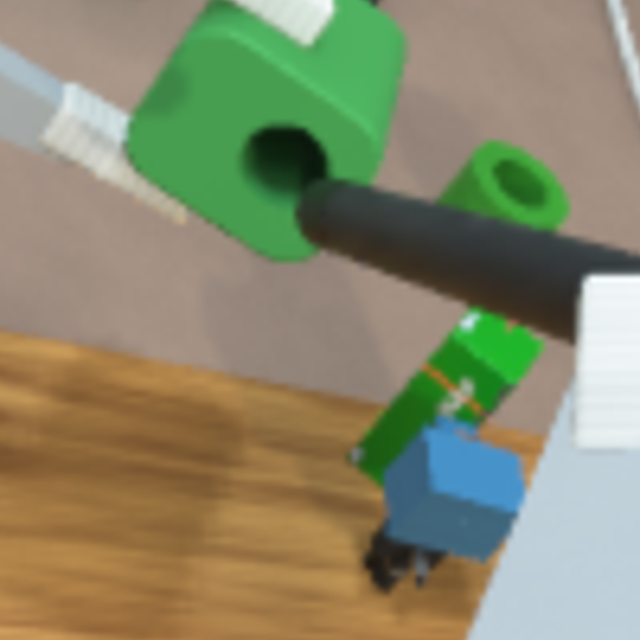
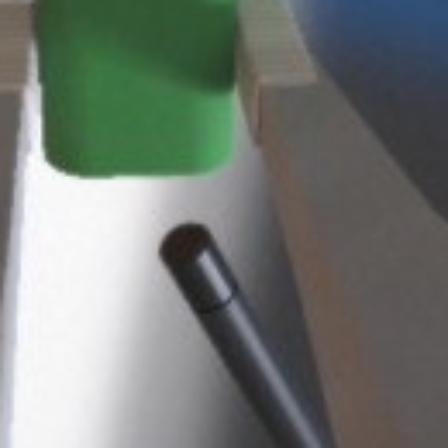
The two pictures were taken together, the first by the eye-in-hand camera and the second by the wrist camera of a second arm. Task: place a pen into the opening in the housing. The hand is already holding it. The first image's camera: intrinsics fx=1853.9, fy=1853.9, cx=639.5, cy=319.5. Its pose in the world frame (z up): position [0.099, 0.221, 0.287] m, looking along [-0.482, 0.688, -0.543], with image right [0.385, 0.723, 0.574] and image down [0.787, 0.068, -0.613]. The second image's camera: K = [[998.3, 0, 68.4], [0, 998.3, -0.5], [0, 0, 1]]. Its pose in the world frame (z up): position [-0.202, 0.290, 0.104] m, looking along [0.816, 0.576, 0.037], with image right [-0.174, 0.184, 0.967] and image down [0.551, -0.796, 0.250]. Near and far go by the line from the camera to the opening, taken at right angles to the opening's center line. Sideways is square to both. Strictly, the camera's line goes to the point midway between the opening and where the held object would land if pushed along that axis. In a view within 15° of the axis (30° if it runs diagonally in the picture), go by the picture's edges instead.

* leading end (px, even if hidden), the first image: [329, 213]
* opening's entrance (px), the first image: [284, 166]
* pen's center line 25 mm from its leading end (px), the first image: [387, 231]
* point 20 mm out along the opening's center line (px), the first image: [266, 213]
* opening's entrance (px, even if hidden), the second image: [136, 111]
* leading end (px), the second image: [181, 239]
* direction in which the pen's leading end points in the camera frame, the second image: [-0.45, -0.78, -0.43]
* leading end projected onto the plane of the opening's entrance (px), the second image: [181, 94]
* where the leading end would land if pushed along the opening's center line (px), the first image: [347, 150]

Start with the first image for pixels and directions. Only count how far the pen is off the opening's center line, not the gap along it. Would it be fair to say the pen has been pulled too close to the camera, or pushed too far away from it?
pulled

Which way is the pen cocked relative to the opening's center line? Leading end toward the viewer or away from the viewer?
away

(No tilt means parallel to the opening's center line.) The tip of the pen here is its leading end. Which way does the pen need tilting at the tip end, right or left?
Right

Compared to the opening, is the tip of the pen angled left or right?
Left.

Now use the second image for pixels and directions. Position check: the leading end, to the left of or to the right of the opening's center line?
right
